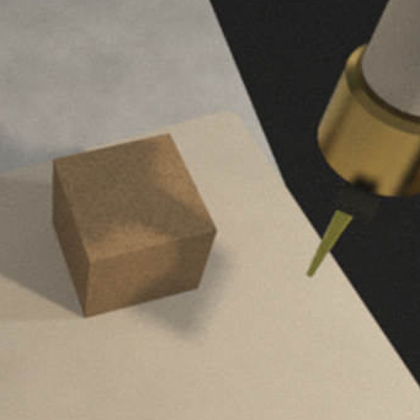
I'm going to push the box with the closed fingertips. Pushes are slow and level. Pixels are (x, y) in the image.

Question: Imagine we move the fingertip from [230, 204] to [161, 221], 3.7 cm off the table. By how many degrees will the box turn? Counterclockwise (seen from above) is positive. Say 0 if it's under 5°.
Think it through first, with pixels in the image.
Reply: In the image, it goes mostly left.
The center of mass is at [127, 225]. Projected to the push's height, it's at [126, 231].
The push's line passes through the center of mass.
Pushing left, through the center of mass, slides it with almost no turn.
Answer: 0
